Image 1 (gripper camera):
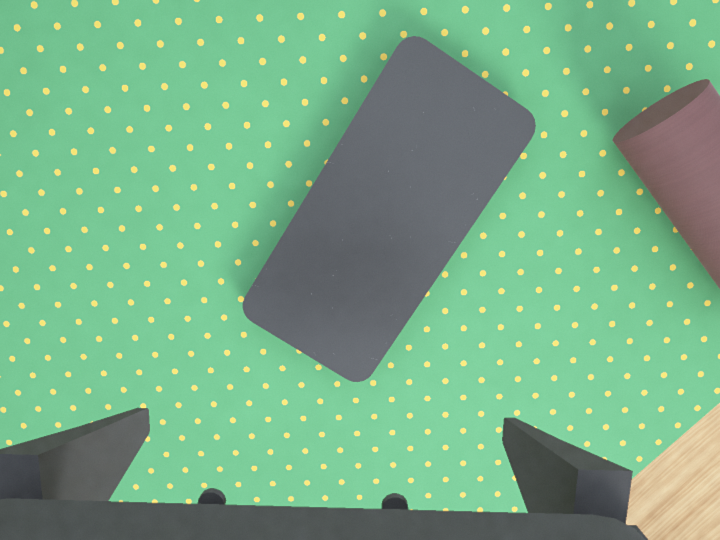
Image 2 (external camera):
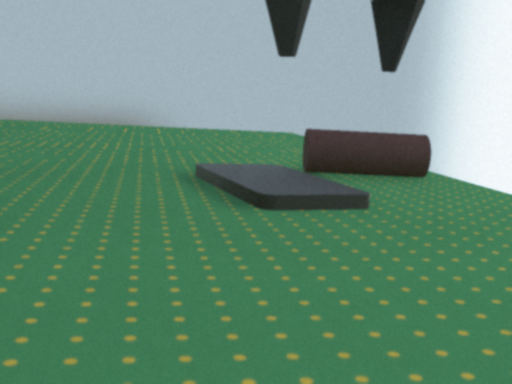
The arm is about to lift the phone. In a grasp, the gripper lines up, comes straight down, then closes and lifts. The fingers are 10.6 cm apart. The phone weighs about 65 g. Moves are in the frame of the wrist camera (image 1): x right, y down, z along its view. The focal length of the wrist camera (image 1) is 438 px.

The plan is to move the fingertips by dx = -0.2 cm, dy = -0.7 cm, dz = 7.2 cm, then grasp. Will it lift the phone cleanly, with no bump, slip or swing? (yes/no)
no

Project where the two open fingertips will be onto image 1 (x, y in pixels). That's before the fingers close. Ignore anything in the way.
(220, 352) and (448, 358)

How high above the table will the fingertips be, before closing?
0.7 cm

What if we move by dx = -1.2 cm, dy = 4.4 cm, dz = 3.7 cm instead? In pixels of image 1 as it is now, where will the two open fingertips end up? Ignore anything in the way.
(165, 501) and (440, 508)

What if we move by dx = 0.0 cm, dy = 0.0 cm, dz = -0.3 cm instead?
(144, 423) and (506, 433)

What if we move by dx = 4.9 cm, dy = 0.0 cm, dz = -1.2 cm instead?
(308, 434) and (698, 445)

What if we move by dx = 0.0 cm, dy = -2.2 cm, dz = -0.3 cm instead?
(145, 349) and (505, 358)

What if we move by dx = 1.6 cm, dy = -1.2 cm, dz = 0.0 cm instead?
(203, 380) and (557, 389)

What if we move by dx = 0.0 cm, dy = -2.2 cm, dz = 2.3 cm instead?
(180, 335) and (481, 342)

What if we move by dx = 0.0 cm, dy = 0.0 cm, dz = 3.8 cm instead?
(196, 386) and (470, 393)

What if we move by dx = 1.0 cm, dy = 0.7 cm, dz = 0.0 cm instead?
(183, 443) and (536, 453)
